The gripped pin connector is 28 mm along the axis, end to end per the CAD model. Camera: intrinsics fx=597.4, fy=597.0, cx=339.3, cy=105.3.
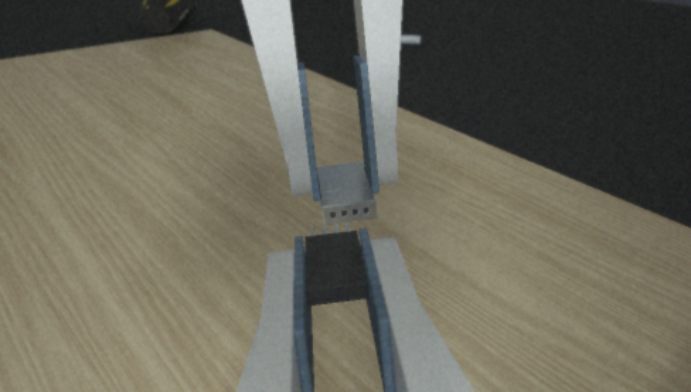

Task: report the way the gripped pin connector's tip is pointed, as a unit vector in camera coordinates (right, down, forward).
[-0.07, -0.25, 0.97]
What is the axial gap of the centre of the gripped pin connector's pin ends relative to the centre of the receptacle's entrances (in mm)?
2.9 mm
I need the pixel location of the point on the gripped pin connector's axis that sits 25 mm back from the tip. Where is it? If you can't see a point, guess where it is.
(337, 287)
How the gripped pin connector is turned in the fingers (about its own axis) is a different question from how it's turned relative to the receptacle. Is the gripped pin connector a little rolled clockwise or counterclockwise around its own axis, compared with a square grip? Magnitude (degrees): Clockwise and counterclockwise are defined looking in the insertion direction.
0°
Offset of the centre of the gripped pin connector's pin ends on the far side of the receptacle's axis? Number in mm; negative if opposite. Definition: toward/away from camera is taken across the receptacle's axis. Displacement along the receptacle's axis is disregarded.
1.0
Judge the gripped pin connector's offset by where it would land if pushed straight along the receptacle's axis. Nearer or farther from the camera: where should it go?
nearer
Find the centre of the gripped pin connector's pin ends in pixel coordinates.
(330, 227)
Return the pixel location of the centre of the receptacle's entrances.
(349, 213)
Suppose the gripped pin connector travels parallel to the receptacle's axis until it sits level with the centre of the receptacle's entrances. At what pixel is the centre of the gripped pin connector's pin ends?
(329, 221)
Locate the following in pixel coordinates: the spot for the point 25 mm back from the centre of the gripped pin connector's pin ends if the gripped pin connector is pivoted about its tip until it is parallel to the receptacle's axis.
(340, 290)
